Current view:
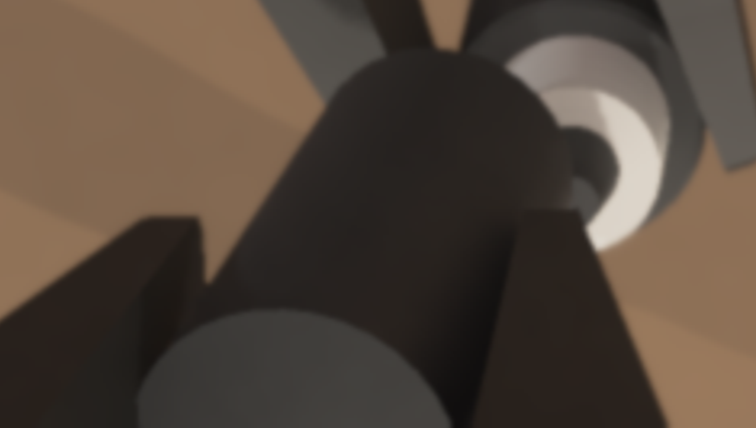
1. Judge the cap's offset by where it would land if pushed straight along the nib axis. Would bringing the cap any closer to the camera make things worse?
Yes
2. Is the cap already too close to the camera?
Yes
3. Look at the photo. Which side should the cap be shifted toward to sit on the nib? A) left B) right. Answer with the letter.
B
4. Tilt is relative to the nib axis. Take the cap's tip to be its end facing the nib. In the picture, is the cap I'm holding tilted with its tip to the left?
No
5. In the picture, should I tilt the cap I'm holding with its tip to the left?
Yes
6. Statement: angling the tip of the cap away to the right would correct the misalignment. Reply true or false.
false
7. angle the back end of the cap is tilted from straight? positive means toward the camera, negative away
-3°
